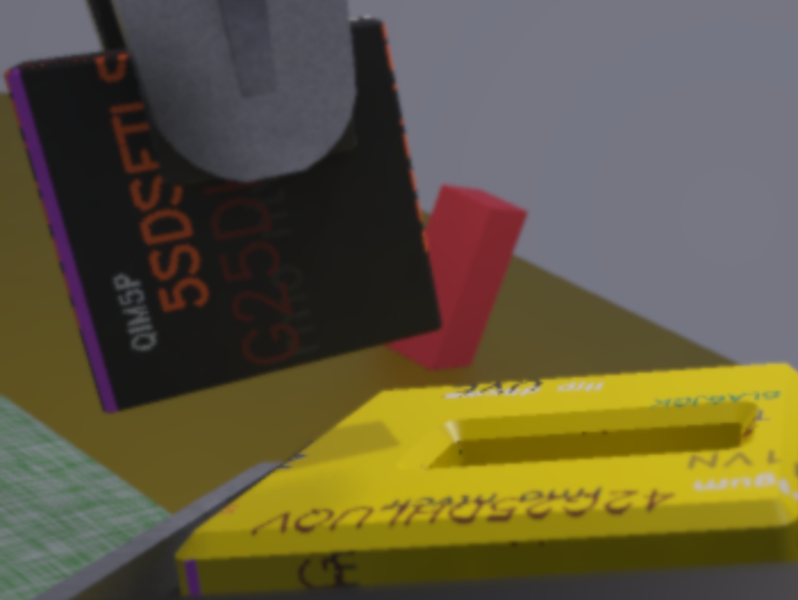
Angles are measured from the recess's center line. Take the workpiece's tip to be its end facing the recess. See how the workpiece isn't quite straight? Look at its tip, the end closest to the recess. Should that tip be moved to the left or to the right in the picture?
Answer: Left
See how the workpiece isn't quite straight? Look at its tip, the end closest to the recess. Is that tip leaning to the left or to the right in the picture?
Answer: Right
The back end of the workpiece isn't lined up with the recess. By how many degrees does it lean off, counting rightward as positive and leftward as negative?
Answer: -3.4°
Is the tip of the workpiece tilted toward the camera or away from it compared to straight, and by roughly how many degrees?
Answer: Away from the camera, 8.1°
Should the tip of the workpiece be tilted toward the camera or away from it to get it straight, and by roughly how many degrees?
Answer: Toward the camera, 8.1°
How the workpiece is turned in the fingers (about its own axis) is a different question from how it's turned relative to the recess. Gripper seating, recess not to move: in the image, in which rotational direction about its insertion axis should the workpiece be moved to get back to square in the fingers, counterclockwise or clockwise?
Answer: Counterclockwise
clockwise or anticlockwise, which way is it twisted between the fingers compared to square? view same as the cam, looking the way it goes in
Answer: clockwise
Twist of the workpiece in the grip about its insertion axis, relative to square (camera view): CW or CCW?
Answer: CW
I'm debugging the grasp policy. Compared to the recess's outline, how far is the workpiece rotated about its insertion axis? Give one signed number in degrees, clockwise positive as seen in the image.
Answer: -29.5°
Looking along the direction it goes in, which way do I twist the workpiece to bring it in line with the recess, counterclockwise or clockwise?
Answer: Twist it 29.5° clockwise.
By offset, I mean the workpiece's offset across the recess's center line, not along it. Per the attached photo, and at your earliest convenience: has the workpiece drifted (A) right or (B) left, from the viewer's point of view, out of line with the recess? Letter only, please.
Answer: B
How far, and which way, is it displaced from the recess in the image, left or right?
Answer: 31.2 mm left
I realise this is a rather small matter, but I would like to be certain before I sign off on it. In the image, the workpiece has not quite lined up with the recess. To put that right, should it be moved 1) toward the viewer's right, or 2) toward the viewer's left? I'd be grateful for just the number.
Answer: 1
